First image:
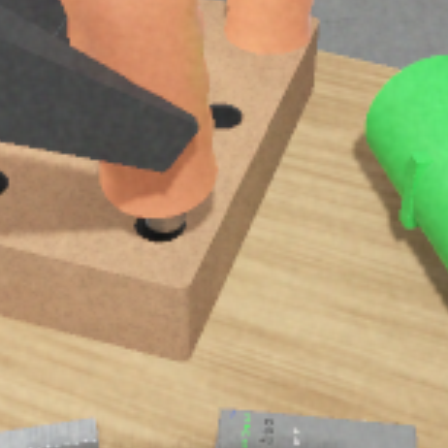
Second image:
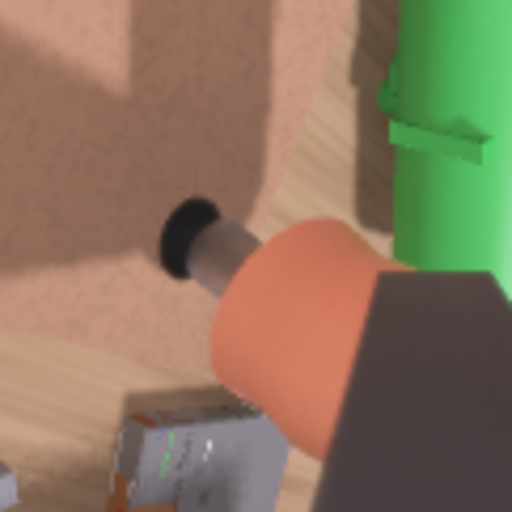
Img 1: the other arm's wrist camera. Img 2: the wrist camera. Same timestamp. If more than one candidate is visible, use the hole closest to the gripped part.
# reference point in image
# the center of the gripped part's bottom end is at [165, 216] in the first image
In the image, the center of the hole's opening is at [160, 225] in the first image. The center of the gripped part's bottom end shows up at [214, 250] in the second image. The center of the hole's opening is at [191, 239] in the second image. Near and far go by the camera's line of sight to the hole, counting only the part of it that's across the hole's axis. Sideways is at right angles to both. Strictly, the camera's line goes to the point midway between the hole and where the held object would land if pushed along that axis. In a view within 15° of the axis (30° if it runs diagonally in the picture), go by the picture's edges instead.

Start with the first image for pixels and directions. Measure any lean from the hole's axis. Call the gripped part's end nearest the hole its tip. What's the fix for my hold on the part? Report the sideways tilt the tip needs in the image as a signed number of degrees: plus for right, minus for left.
-5°

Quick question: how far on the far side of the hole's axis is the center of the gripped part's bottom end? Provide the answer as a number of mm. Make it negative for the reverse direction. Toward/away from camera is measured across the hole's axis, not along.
-0.9

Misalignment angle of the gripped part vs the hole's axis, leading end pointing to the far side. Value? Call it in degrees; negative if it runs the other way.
11
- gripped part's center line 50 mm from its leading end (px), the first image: [145, 84]
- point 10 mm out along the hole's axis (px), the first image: [159, 196]
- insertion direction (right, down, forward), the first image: [-0.01, 0.76, 0.65]
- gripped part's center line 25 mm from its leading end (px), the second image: [319, 330]
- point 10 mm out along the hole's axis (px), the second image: [235, 257]
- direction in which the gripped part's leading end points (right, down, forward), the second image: [-0.70, -0.36, 0.61]
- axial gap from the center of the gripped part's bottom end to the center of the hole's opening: 3.9 mm
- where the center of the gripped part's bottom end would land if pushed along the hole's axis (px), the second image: [198, 244]
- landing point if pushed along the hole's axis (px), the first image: [166, 227]
